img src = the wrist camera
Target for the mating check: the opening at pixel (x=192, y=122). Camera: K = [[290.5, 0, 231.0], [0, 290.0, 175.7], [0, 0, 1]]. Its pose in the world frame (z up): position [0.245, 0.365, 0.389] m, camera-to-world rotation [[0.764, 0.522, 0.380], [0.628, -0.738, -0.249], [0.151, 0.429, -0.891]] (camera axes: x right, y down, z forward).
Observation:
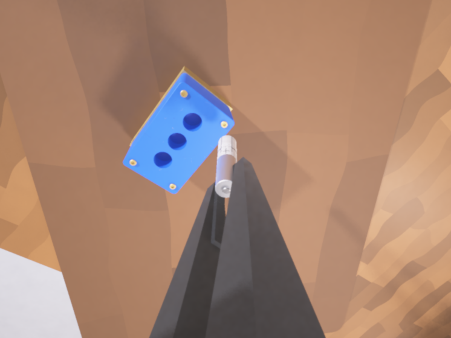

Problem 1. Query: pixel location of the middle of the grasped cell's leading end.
(227, 143)
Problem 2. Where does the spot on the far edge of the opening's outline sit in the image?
(193, 131)
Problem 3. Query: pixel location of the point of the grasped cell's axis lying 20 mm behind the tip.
(227, 161)
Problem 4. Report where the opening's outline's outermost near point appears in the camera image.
(191, 112)
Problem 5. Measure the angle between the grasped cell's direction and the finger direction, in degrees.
0.0
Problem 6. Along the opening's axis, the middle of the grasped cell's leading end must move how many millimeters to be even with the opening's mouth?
19 mm
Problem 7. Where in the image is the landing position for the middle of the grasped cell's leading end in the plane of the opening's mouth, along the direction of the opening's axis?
(224, 131)
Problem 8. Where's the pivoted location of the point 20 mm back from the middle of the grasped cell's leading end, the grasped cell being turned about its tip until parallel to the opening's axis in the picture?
(230, 157)
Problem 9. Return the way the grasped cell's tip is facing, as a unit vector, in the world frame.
[0.00, 0.23, -0.97]
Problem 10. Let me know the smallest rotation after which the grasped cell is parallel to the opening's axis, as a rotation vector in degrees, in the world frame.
[-9, 0, 0]
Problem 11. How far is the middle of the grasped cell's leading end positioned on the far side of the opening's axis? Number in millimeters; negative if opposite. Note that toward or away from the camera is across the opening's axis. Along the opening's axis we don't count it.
8
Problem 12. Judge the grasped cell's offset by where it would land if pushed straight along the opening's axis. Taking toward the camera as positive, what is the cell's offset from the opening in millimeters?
-8 mm
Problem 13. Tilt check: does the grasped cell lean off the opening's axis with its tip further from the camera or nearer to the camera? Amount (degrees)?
6.3° nearer
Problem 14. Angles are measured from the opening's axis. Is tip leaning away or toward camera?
toward
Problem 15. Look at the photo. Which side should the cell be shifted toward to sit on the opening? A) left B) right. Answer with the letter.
A
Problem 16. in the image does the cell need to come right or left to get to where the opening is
left
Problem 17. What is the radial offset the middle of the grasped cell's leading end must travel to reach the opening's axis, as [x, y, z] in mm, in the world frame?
[-20.1, -7.5, -0.6]
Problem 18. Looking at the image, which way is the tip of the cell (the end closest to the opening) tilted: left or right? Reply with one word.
right
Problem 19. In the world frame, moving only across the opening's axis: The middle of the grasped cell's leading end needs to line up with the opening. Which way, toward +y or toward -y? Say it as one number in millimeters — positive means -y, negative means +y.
7
